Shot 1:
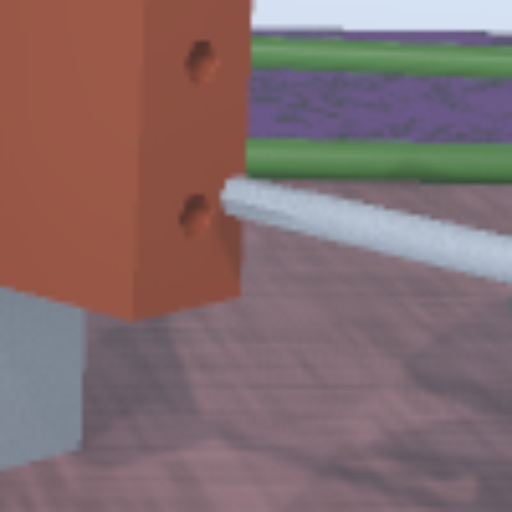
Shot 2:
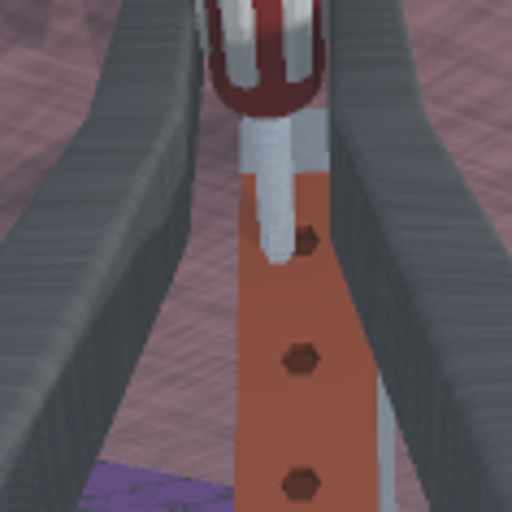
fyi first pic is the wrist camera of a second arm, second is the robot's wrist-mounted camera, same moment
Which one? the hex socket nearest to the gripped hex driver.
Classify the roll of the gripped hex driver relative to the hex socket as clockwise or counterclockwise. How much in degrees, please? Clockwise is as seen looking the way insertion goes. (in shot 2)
Unclear from this view: probably between 25° clockwise and 6° counterclockwise. I'd look again from closer, or from another side.

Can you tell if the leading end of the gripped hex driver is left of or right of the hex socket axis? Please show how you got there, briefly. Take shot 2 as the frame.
Leading end at (278, 249), hex socket at (300, 240)
Gap along the axis ≈ 2.7 mm
Pushed straight in, it lands at (280, 257)
Its miss has a component of 22.8 px left
Scale that way ≈ 7.93 px/mm
Offset = 22.8 / 7.93 = 2.9 mm
=> Left

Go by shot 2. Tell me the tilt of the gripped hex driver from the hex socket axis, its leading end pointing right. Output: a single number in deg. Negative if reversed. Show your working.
Leading end at (278, 249)
50 mm back along its center line: (265, 44)
If it were straight, that would be at (246, 45)
The difference has a component of 19.5 px right
At about 10.09 px/mm, that's 19.5 / 10.09 = 1.9 mm
Its tail end leans asin(1.9 / 50) = 2° that way, so its leading end points left
=> -2
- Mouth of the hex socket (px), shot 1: (195, 216)
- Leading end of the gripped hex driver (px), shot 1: (232, 194)
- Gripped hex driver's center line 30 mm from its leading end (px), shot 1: (466, 250)
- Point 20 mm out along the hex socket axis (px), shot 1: (350, 252)
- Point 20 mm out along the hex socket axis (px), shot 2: (291, 169)
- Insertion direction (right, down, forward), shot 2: [0.03, 0.54, 0.84]
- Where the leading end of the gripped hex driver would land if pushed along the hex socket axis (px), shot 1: (212, 190)
